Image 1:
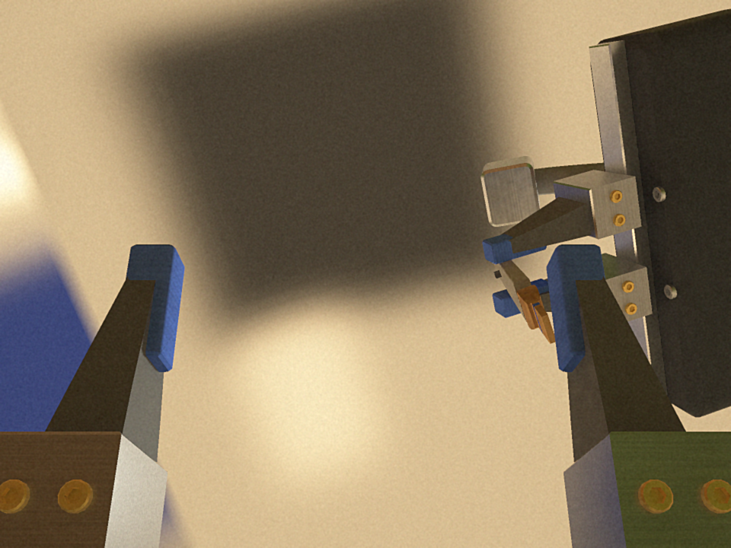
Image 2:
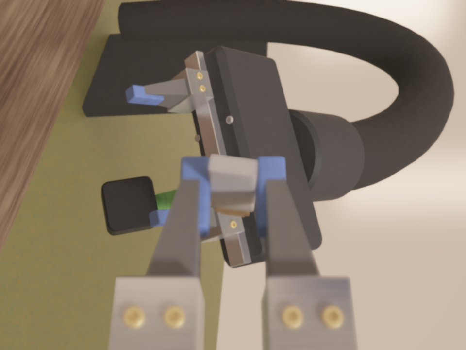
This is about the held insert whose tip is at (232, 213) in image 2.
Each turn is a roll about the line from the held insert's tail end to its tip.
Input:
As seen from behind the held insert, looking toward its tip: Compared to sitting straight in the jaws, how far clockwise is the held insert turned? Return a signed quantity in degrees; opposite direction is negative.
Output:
8
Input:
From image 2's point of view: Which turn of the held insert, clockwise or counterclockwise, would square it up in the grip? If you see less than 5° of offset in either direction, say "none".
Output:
counterclockwise
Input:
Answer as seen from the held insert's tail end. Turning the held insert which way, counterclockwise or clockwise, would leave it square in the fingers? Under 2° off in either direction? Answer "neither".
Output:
counterclockwise
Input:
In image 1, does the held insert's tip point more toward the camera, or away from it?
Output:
toward
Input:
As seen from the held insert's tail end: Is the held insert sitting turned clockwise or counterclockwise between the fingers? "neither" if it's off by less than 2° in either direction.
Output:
clockwise
